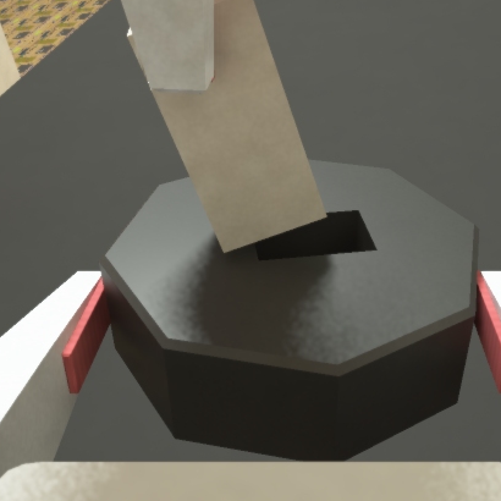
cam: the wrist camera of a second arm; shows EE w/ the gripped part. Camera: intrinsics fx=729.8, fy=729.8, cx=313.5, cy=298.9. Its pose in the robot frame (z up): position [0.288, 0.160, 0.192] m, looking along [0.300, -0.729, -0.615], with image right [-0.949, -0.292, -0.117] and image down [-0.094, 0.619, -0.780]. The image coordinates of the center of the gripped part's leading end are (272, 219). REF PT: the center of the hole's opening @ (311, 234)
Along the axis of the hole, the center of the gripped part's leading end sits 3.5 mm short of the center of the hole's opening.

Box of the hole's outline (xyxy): [248, 209, 377, 260]
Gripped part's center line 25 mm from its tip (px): (219, 84)
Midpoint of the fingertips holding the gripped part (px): (201, 59)
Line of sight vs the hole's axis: 58°
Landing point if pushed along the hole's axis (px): (272, 236)
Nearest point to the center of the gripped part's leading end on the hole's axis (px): (311, 217)
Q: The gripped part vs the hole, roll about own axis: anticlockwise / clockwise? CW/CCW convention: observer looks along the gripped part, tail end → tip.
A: Clockwise
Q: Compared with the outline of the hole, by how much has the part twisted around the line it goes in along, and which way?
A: Clockwise, 2°.
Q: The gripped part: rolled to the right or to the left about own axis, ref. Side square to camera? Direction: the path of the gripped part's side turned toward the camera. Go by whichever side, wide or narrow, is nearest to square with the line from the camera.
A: Left
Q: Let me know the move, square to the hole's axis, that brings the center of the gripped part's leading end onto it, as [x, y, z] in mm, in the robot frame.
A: [-6.2, -3.1, -1.0]
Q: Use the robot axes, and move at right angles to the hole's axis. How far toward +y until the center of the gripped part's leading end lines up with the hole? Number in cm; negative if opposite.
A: -0.31
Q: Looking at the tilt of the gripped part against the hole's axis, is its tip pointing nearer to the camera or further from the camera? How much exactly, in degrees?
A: Nearer, 3°
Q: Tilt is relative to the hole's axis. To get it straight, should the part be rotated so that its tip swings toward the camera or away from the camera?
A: Away from the camera
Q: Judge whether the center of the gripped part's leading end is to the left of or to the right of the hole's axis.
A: Left
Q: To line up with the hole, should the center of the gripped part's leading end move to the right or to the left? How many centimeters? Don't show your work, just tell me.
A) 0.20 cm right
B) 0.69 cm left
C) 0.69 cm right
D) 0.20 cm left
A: C
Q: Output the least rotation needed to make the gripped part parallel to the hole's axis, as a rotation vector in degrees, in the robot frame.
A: [3, -19, -1]
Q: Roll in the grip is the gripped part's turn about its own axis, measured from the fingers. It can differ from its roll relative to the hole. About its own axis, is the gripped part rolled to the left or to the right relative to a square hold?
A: Right
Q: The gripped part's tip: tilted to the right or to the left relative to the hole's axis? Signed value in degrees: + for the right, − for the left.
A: +19
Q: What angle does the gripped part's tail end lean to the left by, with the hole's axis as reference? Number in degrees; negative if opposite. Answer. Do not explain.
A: +19
